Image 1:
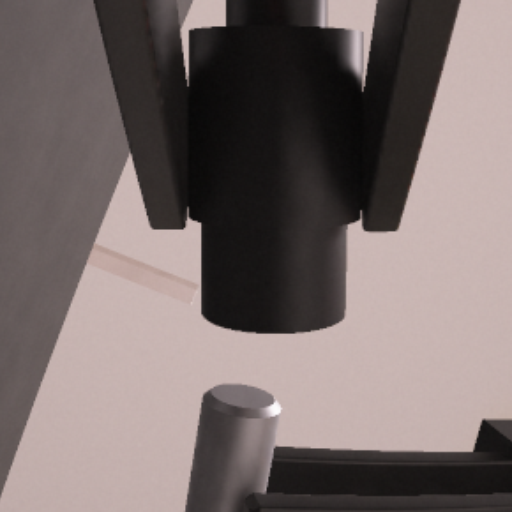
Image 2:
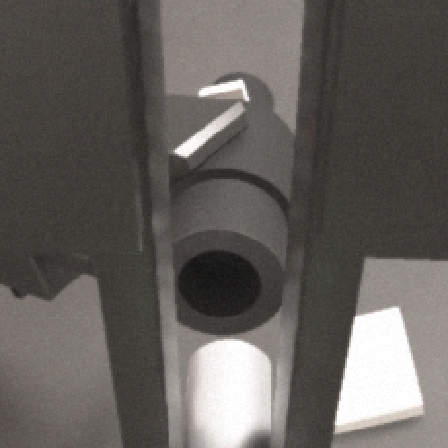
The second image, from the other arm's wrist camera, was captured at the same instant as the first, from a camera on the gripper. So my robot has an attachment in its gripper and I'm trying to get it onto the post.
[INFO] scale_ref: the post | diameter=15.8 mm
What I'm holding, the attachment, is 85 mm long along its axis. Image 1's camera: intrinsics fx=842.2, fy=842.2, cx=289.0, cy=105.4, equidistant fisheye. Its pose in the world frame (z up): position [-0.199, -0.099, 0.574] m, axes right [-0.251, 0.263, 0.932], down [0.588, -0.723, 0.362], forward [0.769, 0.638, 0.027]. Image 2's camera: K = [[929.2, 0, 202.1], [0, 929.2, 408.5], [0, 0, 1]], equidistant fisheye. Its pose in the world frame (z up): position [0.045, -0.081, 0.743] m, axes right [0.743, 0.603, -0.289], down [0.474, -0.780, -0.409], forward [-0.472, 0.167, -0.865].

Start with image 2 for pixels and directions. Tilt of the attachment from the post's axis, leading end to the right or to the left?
left

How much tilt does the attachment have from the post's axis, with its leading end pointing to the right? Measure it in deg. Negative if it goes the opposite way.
-2

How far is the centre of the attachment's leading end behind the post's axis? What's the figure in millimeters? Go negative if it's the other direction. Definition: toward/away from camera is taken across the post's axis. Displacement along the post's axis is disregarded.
-2.5

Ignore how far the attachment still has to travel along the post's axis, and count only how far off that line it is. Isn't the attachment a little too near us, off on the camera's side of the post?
Yes

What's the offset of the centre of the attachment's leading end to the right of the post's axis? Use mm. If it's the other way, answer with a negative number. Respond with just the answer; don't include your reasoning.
-2.4

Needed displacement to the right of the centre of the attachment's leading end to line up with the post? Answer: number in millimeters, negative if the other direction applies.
2.4

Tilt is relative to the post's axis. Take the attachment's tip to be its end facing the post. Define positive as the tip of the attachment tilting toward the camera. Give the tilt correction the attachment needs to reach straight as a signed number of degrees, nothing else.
-9
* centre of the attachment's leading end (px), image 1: (273, 313)
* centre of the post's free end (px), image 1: (243, 395)
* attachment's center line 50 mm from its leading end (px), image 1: (276, 51)
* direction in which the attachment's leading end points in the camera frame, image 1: [-0.01, 1.00, 0.02]
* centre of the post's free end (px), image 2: (229, 361)
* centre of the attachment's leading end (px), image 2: (219, 284)
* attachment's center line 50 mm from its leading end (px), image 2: (232, 164)
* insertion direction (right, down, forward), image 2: [-0.04, 0.80, -0.60]
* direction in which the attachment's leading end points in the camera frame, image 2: [-0.08, 0.70, -0.71]
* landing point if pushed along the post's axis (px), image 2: (217, 353)
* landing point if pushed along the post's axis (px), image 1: (258, 400)
